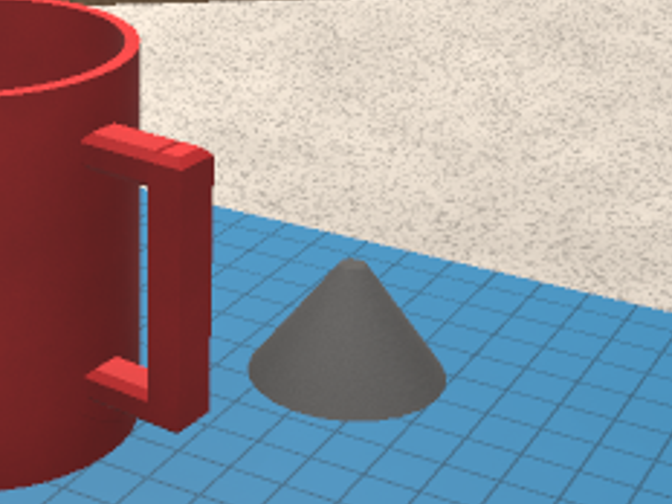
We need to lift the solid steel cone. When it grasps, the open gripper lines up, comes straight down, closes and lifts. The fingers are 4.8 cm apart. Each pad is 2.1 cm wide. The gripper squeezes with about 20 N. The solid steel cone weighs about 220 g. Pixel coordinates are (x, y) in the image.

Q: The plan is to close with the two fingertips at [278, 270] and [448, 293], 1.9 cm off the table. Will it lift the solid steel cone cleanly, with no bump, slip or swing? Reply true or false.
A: false
